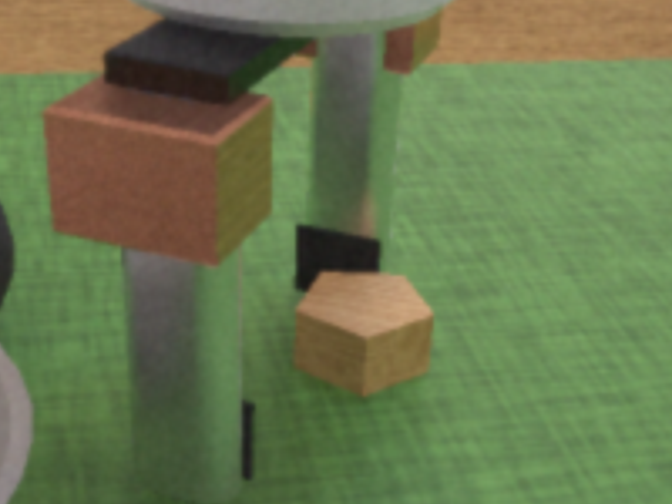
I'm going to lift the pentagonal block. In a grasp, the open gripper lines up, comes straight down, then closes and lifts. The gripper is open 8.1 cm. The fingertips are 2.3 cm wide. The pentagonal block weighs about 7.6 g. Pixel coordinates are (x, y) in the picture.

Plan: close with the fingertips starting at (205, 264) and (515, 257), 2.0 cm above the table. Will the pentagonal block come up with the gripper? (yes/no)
no
